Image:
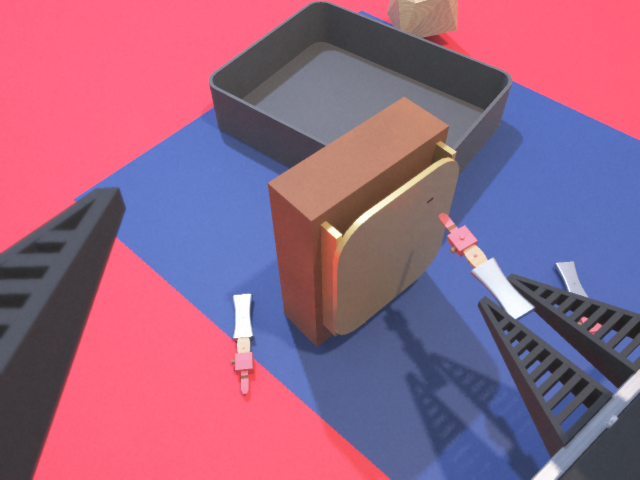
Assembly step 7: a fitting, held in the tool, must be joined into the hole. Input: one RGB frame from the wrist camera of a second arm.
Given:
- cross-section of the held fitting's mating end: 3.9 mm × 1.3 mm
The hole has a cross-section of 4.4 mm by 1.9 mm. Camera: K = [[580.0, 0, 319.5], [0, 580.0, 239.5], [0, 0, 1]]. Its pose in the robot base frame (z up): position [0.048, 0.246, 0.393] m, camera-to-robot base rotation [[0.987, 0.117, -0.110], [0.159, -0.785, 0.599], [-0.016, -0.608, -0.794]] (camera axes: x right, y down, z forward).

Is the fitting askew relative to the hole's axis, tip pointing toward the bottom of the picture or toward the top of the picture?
Up
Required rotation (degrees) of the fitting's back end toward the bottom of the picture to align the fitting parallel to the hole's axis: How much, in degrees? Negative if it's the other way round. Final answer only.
-12
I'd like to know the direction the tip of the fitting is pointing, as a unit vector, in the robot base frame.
[-0.58, 0.81, 0.01]
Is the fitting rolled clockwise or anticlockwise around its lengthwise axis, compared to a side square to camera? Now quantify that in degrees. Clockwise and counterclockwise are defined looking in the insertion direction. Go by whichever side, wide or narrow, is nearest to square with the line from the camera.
Unclear from this view: somewhere between 37 degrees clockwise and 18 degrees anticlockwise. A closer look or another angle would help.
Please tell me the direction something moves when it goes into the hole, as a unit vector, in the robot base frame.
[-0.77, 0.63, 0.00]
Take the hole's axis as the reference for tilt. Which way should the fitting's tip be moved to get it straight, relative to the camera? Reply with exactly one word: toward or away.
toward
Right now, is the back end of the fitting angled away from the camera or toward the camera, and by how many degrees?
Toward the camera, 9 degrees
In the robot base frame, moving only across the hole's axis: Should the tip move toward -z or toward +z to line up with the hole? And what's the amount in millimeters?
0 mm
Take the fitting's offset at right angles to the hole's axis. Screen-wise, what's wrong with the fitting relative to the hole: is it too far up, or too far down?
It's too far down on the screen.
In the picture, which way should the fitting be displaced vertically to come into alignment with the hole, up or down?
Up
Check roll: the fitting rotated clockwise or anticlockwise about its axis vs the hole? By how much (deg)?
Hard to tell from this view: probably between 9 degrees clockwise and 46 degrees anticlockwise. A closer look or another angle would help.
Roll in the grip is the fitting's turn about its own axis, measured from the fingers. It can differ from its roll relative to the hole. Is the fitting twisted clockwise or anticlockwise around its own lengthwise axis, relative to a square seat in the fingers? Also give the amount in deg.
Can't tell exactly from this view: somewhere between 29 degrees clockwise and 26 degrees anticlockwise. A closer look or another angle would help.
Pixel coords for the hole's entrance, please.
(430, 200)
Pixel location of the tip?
(440, 214)
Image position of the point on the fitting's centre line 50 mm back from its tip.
(507, 297)
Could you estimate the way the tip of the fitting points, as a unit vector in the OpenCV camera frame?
[-0.44, -0.71, 0.55]
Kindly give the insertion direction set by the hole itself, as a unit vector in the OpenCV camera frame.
[-0.66, -0.59, 0.46]
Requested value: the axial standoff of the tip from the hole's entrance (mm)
9 mm
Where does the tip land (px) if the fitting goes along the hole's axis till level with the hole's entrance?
(426, 203)
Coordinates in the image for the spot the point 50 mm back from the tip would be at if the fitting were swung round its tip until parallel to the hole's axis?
(530, 281)
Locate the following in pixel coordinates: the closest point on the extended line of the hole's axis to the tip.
(444, 211)
